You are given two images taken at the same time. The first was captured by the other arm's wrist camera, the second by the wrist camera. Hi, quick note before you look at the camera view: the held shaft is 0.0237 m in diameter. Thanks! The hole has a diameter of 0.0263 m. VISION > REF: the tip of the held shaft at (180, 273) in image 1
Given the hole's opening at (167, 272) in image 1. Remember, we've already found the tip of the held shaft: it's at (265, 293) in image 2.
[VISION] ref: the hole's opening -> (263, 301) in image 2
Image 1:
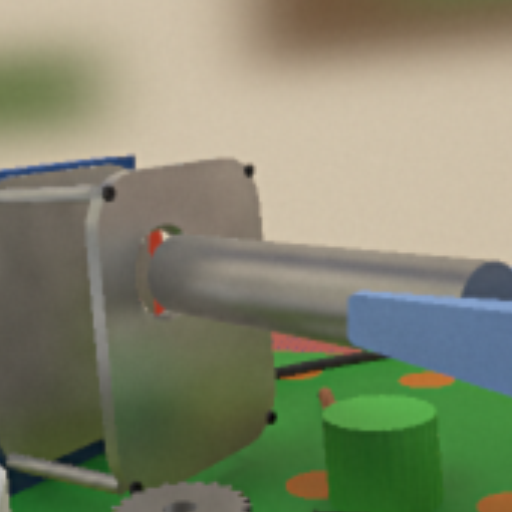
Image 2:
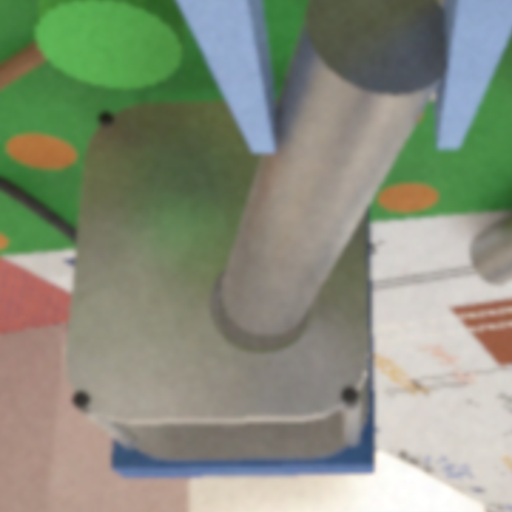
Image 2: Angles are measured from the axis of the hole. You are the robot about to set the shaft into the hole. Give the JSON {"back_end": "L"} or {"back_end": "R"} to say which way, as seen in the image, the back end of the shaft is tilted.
{"back_end": "R"}
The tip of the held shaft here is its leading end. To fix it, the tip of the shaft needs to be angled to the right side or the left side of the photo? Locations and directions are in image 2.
It needs to be angled to the right side.
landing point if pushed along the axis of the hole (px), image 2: (268, 302)
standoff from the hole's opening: 6.4 mm
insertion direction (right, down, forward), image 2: [0.03, 0.33, 0.94]
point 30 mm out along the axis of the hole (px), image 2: (249, 258)
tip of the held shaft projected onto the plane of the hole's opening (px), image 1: (164, 272)
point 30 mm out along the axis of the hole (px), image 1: (247, 275)
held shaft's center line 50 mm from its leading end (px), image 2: (302, 209)
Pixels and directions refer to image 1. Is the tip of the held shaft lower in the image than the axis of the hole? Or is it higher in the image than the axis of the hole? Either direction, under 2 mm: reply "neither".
neither
